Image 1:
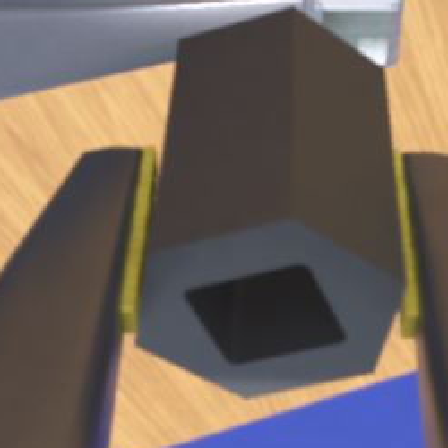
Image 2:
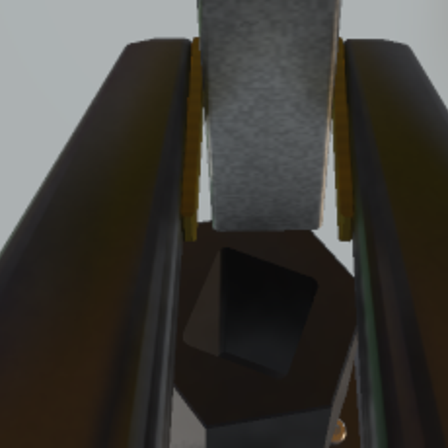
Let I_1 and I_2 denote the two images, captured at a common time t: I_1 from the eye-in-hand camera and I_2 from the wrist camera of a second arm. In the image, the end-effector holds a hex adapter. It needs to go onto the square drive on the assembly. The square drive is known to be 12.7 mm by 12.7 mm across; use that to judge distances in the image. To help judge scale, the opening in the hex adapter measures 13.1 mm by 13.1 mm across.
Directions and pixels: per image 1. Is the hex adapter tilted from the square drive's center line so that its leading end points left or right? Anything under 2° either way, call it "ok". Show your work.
Leading end at (272, 96)
30 mm back along its center line: (267, 292)
If it were straight, that would be at (270, 286)
The difference has a component of 4.0 px left
At about 9.88 px/mm, that's 4.0 / 9.88 = 0.4 mm
Its rear end leans asin(0.4 / 30) = 1° that way, so its leading end points right
Final answer: ok
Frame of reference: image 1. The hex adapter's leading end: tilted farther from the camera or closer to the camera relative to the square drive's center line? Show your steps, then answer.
Leading end at (272, 96)
30 mm back along its center line: (267, 292)
If it were straight, that would be at (270, 286)
The difference has a component of 5.5 px farther from the camera
At about 6.58 px/mm, that's 5.5 / 6.58 = 0.8 mm
Its rear end leans asin(0.8 / 30) = 2° that way, so its leading end points closer to the camera
Final answer: Closer
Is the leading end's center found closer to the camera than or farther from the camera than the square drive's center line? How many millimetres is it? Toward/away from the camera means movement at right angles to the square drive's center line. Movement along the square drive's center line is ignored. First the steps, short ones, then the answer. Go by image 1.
Image 1: leading end at (272, 96), square drive at (354, 37)
Image 2: leading end at (251, 310), square drive at (266, 188)
Let g be the gap along the axis, d the offset away from image 1's camera, and s the offset to the right in image 1
s ≈ -10.7 mm
In image 1 it looks 6.4 mm out along the axis: 0.59 g + 0.8 d + 0.05 s = 6.4
In image 2 it looks -1.7 mm across the axis (right is positive): -1.0 d + 0.04 s = -1.7
Solving: g = 10.0 mm, d = 1.3 mm
Final answer: Farther, 1.3 mm
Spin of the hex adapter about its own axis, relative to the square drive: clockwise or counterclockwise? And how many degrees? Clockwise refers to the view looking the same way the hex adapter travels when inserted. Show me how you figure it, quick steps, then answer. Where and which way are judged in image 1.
Across its leading end, its midline runs from (172, 124) to (378, 68)
Matched to the square drive, that would run from (163, 94) to (382, 99)
So it's rolled about 21° counterclockwise
Final answer: Counterclockwise, 21°
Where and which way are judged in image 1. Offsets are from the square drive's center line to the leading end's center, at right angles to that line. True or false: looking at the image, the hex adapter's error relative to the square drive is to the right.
False
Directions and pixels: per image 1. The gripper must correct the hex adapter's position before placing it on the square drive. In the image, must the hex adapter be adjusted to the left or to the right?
To the right
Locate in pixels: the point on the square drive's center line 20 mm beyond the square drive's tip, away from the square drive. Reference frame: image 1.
(364, 139)
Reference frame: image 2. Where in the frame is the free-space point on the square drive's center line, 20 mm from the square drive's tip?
(266, 263)
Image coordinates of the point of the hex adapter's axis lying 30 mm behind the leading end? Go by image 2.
(246, 401)
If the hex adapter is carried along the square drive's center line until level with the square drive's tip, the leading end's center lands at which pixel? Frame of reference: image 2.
(251, 273)
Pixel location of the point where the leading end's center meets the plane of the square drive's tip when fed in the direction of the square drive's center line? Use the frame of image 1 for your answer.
(273, 47)
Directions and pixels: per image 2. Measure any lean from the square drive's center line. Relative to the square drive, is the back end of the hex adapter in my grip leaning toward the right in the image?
No
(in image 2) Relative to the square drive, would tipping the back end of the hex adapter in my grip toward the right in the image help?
Yes
